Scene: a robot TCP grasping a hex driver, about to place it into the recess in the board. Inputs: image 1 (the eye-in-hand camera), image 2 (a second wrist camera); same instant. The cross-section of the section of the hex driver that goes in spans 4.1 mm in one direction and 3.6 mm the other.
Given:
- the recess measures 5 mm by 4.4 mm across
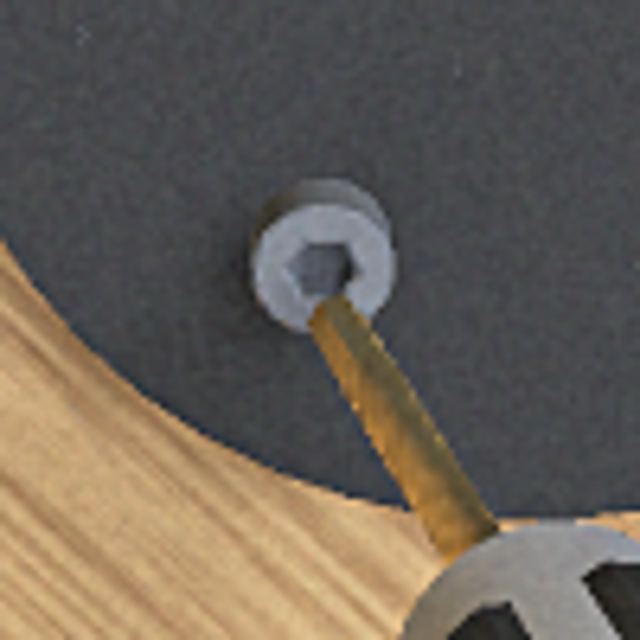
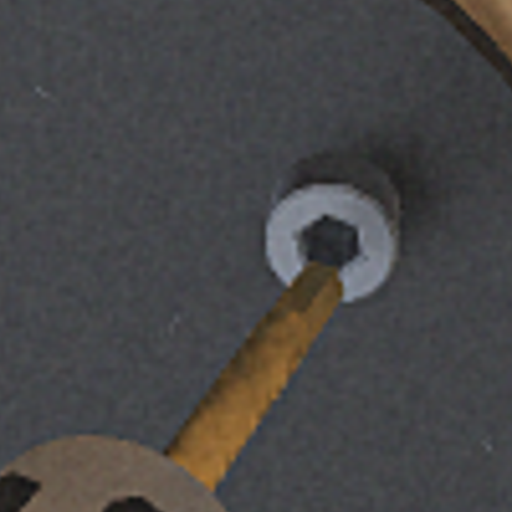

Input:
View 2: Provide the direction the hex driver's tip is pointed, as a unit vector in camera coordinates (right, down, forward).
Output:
[0.34, -0.18, 0.92]

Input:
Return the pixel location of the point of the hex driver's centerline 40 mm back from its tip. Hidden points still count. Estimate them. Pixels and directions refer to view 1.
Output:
(495, 585)

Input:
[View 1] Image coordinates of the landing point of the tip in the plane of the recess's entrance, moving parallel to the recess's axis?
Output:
(329, 279)

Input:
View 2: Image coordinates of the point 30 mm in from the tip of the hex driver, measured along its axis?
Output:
(203, 449)

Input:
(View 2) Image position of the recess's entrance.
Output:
(330, 246)

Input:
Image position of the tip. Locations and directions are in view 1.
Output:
(333, 318)

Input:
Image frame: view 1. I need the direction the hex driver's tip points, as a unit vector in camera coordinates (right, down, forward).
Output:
[-0.41, -0.37, 0.84]

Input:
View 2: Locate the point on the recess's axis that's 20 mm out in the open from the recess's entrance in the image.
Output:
(313, 377)

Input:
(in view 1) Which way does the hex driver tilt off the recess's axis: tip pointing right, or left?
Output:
Left

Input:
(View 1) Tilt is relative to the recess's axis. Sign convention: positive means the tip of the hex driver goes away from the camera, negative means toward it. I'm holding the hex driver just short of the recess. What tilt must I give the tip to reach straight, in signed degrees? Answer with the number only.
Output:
4

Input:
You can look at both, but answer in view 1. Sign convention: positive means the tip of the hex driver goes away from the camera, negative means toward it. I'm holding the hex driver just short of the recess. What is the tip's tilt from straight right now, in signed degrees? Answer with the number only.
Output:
-4

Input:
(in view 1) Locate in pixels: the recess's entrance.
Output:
(323, 272)

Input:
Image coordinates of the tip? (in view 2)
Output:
(320, 284)

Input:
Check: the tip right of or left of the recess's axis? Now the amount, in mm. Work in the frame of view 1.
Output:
0 mm

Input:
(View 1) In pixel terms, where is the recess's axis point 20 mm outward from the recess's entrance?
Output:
(333, 382)

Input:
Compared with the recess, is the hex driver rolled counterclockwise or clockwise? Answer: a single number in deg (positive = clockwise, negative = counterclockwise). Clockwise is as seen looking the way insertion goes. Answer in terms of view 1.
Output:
-10

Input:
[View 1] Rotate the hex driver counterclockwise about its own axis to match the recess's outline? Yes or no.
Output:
No

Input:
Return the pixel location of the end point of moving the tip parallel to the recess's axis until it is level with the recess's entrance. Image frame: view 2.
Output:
(326, 238)

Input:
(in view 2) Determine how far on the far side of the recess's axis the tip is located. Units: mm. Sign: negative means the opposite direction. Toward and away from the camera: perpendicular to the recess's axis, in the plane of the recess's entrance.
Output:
-1

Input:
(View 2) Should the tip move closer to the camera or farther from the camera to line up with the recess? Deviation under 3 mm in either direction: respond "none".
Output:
none
